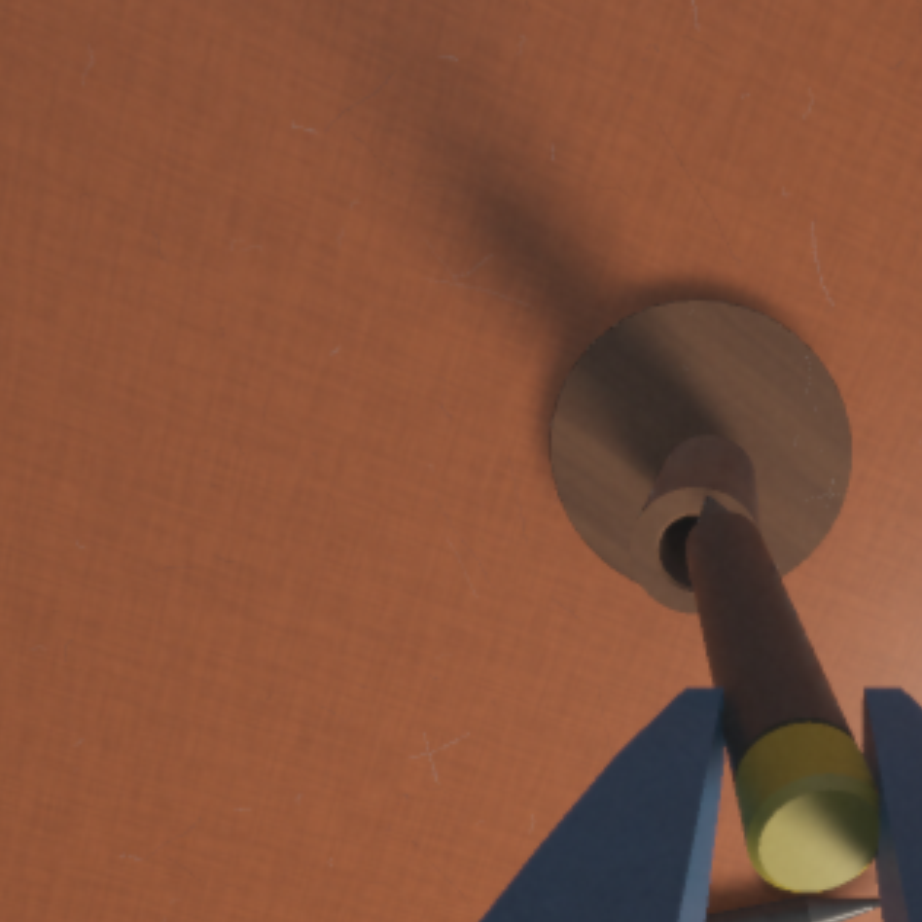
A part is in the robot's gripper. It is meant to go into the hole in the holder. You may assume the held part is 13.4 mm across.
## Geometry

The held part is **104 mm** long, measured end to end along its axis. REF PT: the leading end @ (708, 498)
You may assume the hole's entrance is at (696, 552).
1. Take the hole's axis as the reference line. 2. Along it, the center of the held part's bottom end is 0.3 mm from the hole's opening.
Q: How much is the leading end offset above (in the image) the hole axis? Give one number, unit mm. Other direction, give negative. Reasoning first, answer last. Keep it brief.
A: Leading end at (708, 498), hole at (696, 552)
Gap along the axis ≈ 0.3 mm
Pushed straight in, it lands at (708, 498)
Its miss has a component of 53.8 px toward the top of the picture
Scale that way ≈ 4.75 px/mm
Offset = 53.8 / 4.75 = 11.3 mm
Answer: 11.3

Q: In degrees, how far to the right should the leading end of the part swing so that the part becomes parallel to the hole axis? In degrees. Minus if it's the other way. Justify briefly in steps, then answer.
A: Leading end at (708, 498)
50 mm back along its center line: (741, 600)
If it were straight, that would be at (695, 573)
The difference has a component of 44.9 px to the right
At about 6.83 px/mm, that's 44.9 / 6.83 = 6.6 mm
Its rear end leans asin(6.6 / 50) = 8° that way, so its leading end points to the left
Answer: 8

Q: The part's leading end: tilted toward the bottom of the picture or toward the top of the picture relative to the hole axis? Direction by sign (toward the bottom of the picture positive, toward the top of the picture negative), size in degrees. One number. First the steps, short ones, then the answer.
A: Leading end at (708, 498)
50 mm back along its center line: (741, 600)
If it were straight, that would be at (695, 573)
The difference has a component of 28.6 px toward the bottom of the picture
At about 6.46 px/mm, that's 28.6 / 6.46 = 4.4 mm
Its rear end leans asin(4.4 / 50) = 5° that way, so its leading end points toward the top of the picture
Answer: -5

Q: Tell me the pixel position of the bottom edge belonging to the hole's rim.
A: (698, 588)

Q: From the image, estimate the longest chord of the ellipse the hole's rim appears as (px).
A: 77

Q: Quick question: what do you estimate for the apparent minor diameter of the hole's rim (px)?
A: 73

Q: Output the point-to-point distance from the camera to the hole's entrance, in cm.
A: 17.5 cm

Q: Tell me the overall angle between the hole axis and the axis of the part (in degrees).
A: 9
